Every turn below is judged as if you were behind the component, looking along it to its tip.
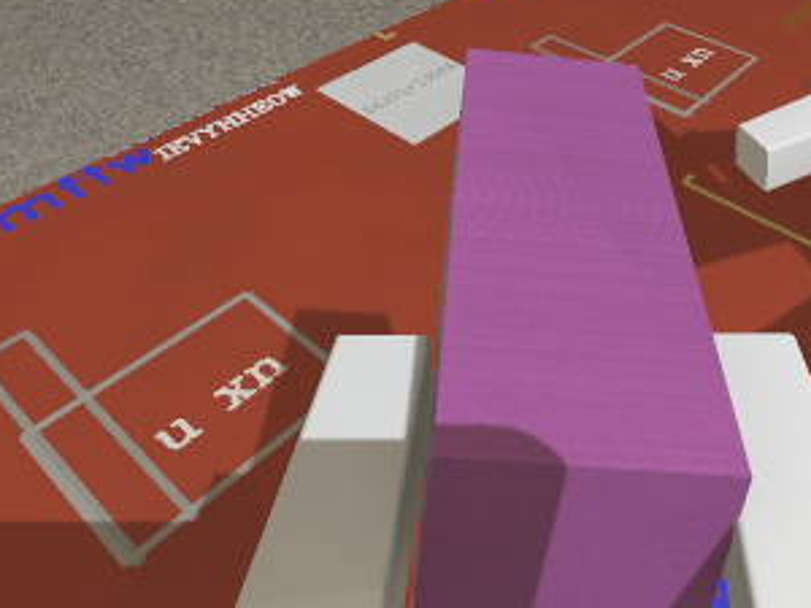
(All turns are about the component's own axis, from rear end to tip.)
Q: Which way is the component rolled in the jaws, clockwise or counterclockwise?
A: clockwise
